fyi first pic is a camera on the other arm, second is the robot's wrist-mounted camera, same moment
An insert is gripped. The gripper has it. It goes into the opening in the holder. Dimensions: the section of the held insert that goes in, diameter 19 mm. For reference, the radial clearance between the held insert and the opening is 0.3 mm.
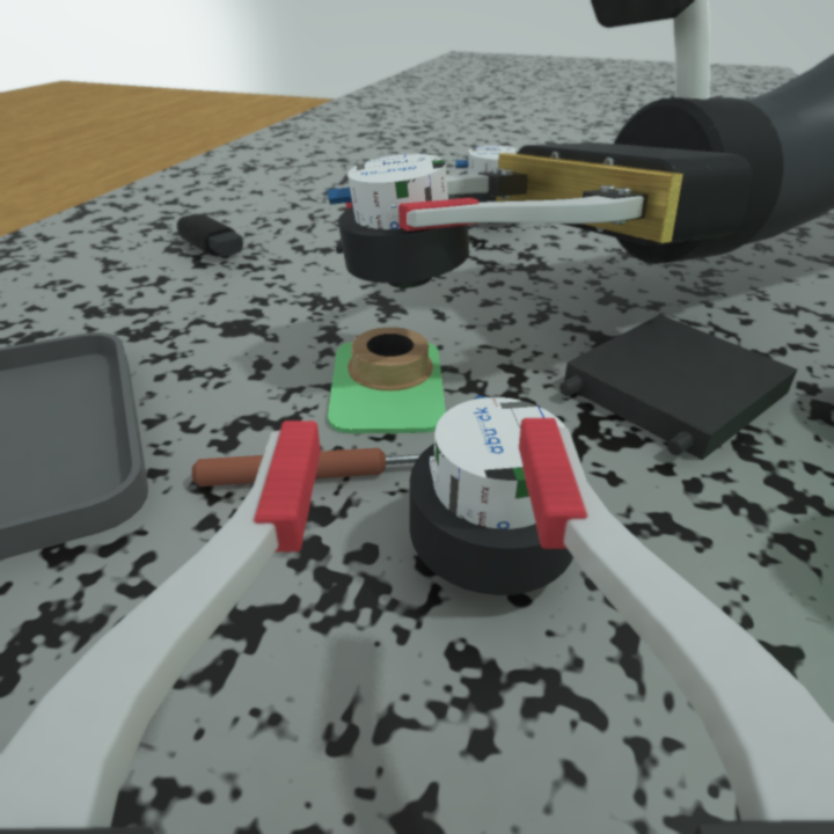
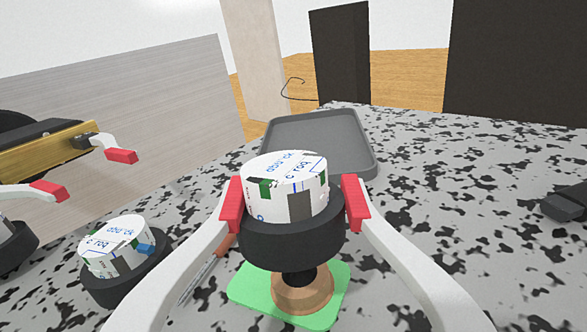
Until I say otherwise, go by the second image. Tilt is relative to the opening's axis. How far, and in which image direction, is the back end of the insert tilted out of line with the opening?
4.1° to the right
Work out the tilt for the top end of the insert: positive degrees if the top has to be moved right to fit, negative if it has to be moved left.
-4.1°
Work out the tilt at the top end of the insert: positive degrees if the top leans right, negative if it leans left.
+4.1°
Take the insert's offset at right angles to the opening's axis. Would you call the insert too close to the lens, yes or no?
Yes
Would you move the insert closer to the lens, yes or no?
No
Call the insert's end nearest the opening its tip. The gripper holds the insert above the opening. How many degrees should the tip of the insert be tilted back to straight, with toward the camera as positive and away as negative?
-5.4°
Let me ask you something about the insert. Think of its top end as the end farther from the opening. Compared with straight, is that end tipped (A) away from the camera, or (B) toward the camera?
A
